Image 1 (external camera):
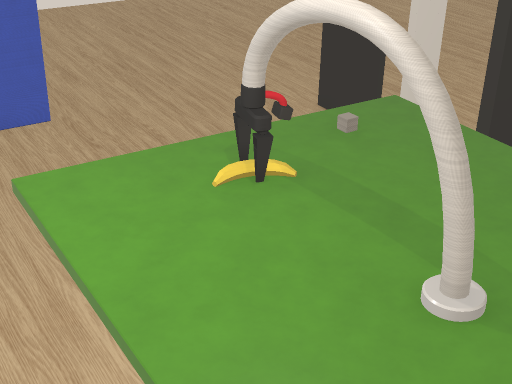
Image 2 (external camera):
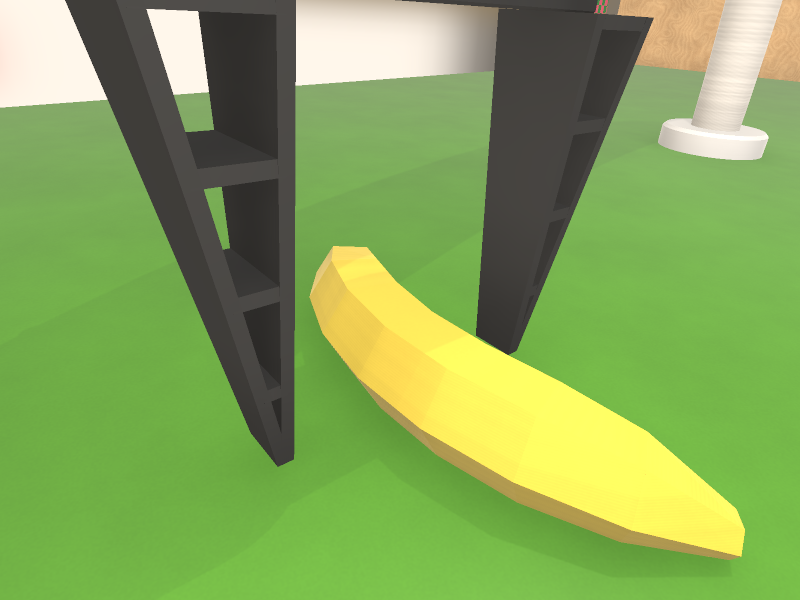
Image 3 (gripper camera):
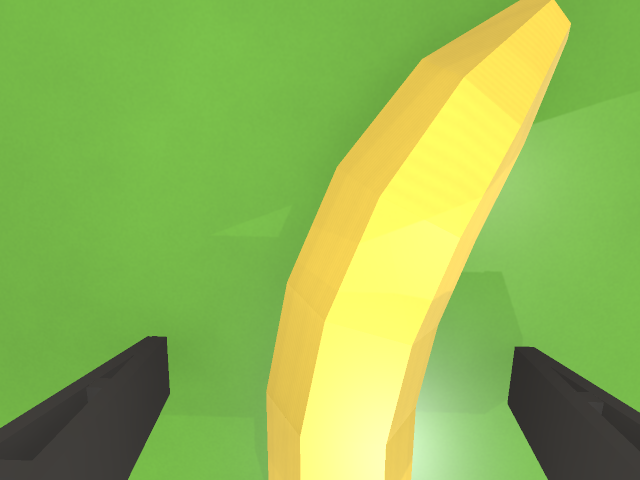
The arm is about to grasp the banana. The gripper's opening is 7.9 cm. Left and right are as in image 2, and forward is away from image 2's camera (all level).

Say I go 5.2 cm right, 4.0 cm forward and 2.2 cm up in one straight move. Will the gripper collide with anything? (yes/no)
yes
